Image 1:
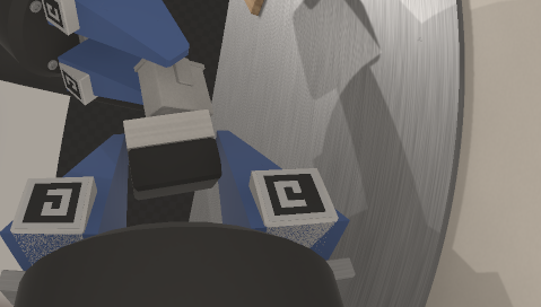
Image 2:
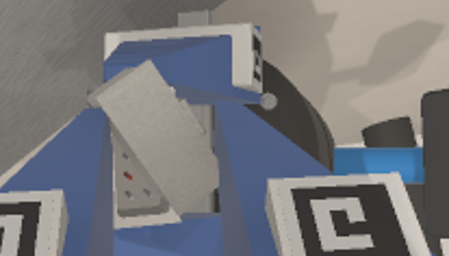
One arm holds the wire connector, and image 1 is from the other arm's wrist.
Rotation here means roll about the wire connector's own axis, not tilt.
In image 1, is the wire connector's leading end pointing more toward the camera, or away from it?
Toward
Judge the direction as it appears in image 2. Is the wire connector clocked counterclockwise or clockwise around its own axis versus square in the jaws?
Counterclockwise
